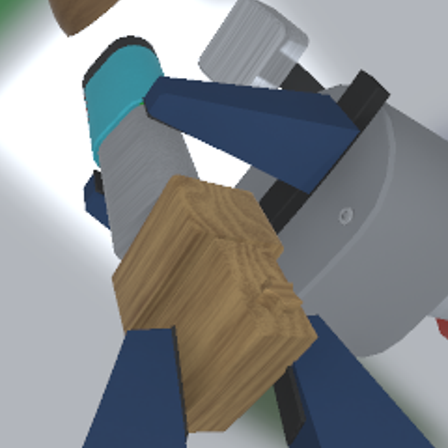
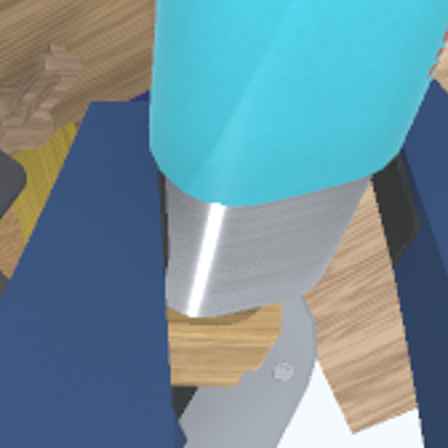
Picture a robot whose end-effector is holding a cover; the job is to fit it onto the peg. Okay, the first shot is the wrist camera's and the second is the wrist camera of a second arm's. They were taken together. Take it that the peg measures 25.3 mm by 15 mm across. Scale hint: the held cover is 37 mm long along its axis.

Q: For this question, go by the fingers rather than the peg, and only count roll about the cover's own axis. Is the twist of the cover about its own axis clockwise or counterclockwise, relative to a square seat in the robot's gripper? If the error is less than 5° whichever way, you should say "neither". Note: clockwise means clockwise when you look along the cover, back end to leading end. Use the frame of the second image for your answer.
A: clockwise
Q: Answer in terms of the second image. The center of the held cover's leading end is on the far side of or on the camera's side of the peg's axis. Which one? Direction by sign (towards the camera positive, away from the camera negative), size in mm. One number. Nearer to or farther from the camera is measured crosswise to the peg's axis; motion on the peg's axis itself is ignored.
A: 0
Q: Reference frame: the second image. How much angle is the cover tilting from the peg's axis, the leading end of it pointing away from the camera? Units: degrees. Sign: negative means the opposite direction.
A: +2.5
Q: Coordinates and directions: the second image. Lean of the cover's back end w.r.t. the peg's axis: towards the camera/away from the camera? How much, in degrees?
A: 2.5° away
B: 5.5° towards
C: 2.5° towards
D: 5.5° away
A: C
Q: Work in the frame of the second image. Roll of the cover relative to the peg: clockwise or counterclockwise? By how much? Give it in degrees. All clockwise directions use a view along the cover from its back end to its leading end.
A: 15.7° counterclockwise
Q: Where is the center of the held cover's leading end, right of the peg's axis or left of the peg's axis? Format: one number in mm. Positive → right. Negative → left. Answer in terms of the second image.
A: -7
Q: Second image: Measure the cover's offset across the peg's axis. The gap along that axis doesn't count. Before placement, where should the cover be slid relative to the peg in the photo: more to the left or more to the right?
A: It should be slid more to the right.
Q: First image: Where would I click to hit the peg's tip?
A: (161, 229)
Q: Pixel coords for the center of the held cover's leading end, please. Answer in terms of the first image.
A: (180, 238)
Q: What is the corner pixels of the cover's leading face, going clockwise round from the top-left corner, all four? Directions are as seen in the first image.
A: (172, 172), (254, 191), (187, 291), (108, 279)
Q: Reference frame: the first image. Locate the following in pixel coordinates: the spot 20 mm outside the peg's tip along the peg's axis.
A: (179, 297)
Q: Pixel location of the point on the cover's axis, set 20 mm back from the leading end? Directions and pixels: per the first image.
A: (209, 312)
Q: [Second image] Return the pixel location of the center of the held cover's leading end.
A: (183, 280)
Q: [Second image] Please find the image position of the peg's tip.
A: (240, 263)
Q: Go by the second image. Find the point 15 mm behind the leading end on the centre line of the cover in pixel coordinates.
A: (173, 316)
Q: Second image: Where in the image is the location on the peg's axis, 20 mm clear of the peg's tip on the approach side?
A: (224, 311)
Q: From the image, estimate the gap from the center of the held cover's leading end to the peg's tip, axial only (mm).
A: 10
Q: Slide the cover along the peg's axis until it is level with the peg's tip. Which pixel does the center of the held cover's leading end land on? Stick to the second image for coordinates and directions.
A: (189, 253)
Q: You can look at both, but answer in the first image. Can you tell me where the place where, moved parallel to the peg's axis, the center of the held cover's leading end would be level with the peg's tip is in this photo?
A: (170, 205)
